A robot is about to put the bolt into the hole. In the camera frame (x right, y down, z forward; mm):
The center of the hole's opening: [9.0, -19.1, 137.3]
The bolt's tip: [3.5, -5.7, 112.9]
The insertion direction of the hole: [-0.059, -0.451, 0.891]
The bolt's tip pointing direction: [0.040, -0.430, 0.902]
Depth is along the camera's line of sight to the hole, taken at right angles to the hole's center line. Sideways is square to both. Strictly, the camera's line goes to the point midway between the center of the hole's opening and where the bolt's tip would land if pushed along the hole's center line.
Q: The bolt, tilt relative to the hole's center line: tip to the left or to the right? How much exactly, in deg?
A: Right, 5.1°

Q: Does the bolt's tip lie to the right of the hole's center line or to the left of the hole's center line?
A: Left

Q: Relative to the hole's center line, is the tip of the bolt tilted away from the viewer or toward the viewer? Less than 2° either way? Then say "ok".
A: Away
